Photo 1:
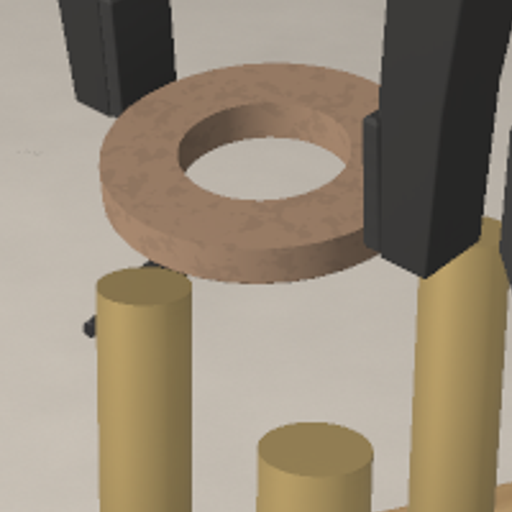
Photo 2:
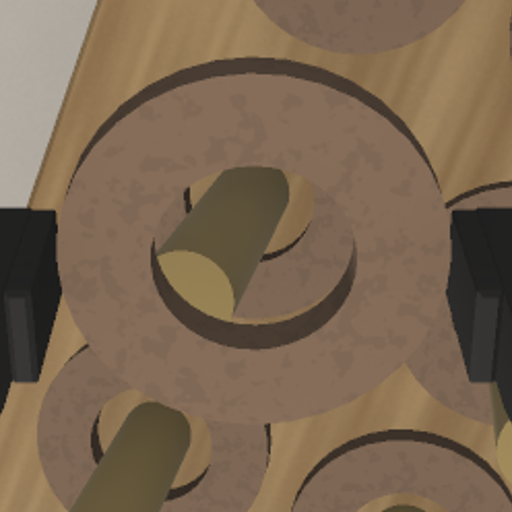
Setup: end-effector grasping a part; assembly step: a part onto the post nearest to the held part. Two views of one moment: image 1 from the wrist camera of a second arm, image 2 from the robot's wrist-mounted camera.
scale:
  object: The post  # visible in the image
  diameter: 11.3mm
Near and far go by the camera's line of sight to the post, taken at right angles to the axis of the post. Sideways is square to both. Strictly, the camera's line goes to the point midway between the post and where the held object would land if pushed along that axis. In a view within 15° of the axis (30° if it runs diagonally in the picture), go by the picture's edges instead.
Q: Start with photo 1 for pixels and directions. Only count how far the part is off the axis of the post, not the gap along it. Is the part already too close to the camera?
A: No

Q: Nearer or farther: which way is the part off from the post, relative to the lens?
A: Farther

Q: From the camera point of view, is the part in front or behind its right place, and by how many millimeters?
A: Behind, 0.8 mm

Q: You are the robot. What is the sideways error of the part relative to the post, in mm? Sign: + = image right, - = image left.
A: +14.0 mm

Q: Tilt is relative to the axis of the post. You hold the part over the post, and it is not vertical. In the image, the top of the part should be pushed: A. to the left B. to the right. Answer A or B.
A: B

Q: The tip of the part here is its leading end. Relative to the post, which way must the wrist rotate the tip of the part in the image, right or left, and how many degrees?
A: Left, 4 degrees

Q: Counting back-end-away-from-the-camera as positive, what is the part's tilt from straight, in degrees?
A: -14 degrees

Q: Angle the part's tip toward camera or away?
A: toward

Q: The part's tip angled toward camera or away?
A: away
